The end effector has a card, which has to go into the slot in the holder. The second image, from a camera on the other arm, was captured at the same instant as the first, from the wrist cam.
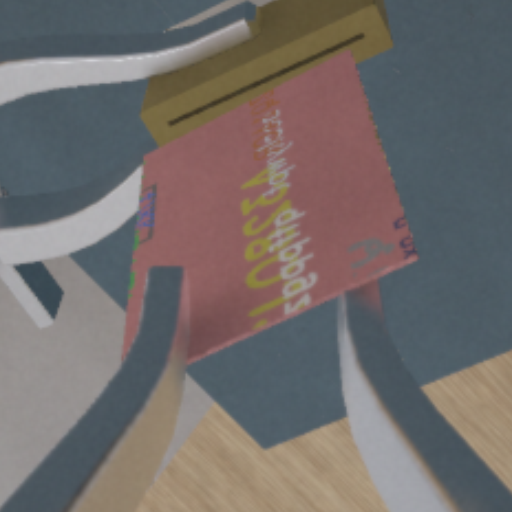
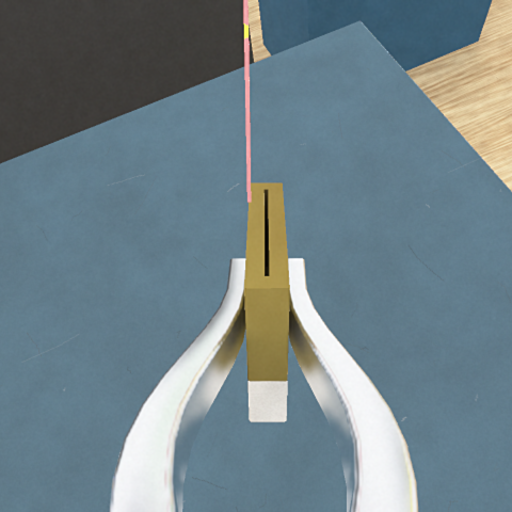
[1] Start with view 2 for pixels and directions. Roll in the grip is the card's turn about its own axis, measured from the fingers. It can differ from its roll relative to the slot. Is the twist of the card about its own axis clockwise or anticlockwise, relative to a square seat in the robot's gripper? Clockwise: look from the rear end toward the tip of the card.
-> anticlockwise
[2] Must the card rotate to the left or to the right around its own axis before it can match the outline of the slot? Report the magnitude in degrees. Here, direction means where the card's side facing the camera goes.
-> left, 2 degrees
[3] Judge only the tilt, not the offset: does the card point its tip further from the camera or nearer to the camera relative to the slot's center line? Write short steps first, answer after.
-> If it were straight, the card would be seen about 67° from end-on
It's seen about 71° from end-on
Its rear end leans 71 - 67 = 4° further from the camera, so its tip points nearer to the camera
So: nearer
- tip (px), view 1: (244, 105)
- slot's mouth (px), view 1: (263, 81)
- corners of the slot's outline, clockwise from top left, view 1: (170, 120), (359, 34), (361, 38), (172, 125)
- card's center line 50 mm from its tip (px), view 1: (253, 214)
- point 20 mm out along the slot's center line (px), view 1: (261, 117)
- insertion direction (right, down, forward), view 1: [0.05, -0.57, 0.82]
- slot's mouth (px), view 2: (266, 226)
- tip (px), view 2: (249, 166)
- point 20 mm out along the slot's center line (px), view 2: (266, 168)
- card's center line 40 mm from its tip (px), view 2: (246, 14)
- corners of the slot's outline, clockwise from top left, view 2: (264, 190), (268, 190), (269, 274), (264, 274)
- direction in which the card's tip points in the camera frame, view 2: [0.00, 0.87, 0.49]
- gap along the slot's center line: 21.3 mm
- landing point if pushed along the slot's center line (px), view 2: (250, 229)
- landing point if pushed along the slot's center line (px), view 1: (247, 67)
